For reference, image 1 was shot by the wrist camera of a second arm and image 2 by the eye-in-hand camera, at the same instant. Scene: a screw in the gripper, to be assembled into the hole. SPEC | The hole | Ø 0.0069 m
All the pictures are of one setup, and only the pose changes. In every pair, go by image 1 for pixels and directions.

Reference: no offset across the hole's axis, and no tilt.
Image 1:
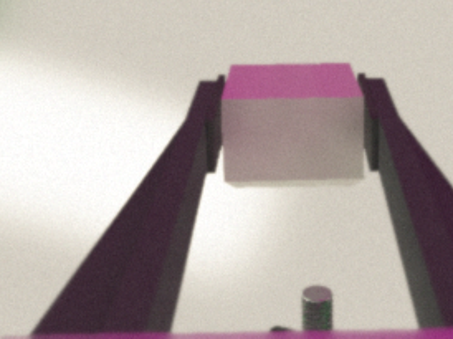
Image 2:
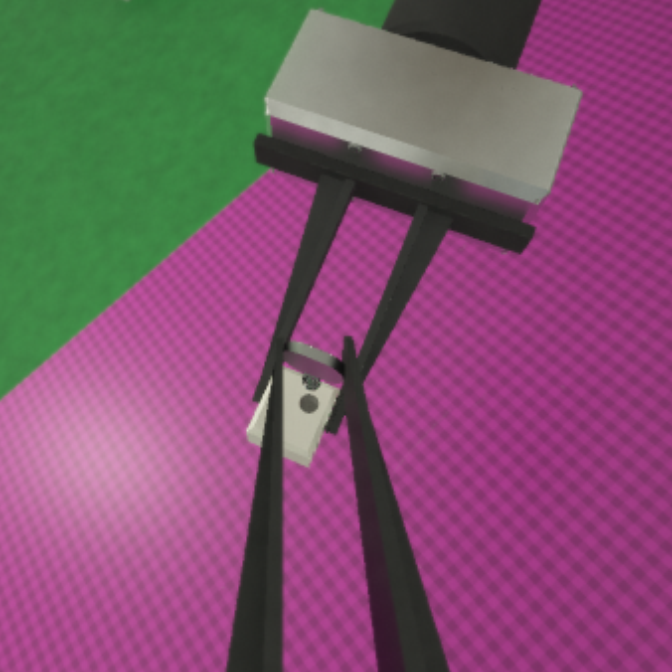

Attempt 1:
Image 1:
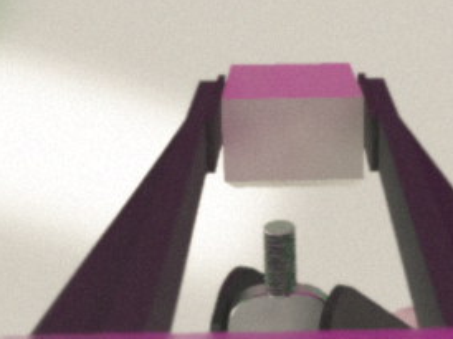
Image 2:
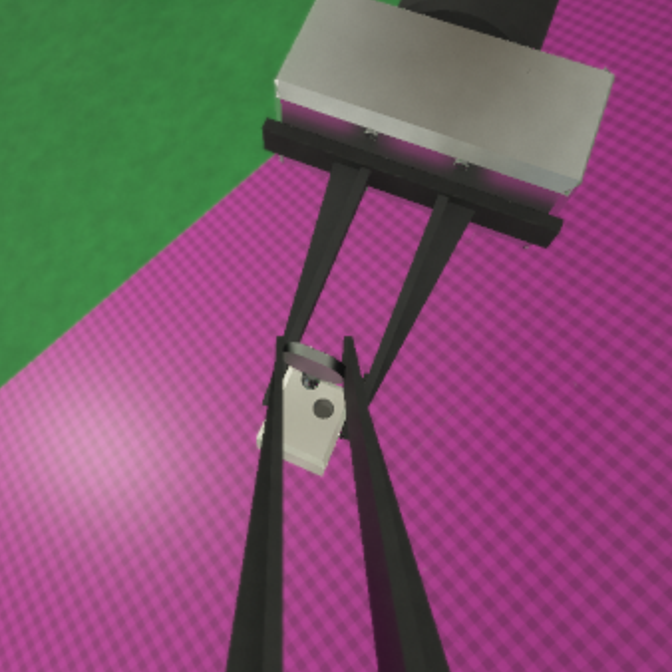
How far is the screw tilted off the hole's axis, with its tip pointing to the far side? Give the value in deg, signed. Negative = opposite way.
-1
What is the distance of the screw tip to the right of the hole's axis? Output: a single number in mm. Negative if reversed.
-7

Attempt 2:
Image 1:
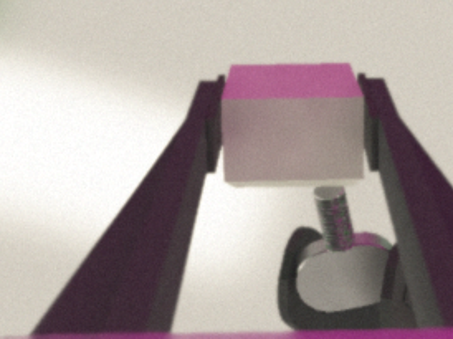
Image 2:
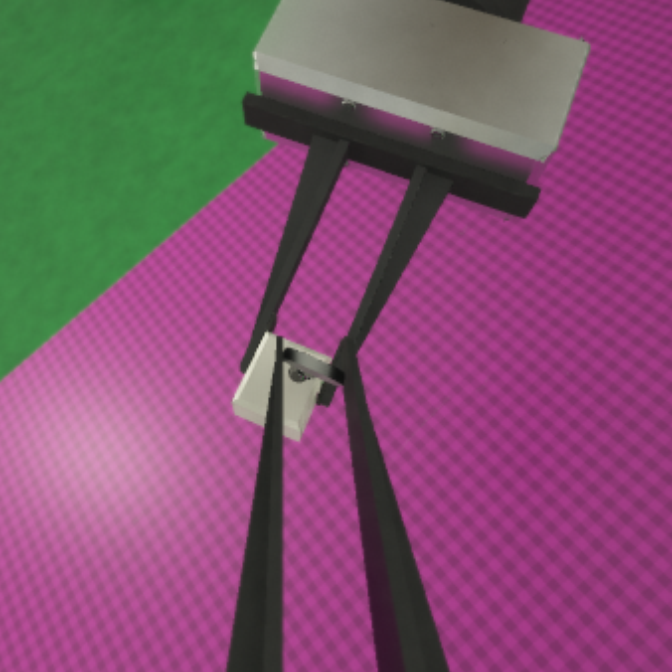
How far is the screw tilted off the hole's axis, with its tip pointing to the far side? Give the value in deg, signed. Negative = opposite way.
-13
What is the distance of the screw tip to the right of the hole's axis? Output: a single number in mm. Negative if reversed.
+2

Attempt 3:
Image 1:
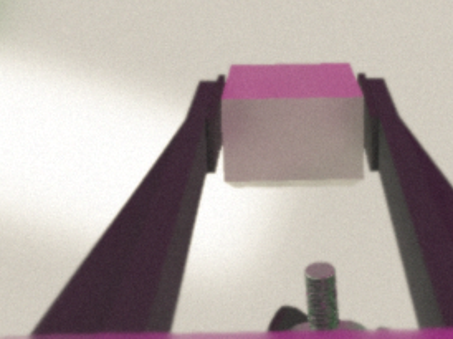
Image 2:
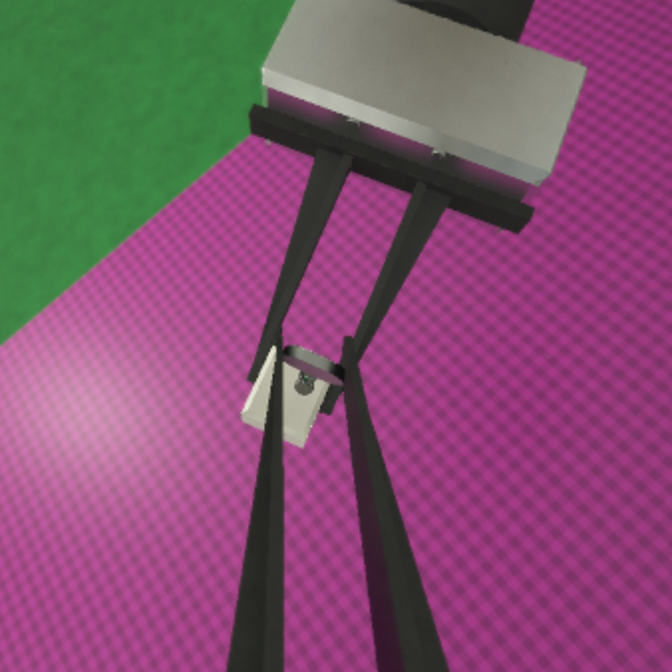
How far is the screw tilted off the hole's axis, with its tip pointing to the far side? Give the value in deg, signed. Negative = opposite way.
-4
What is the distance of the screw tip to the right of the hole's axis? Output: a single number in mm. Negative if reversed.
+1
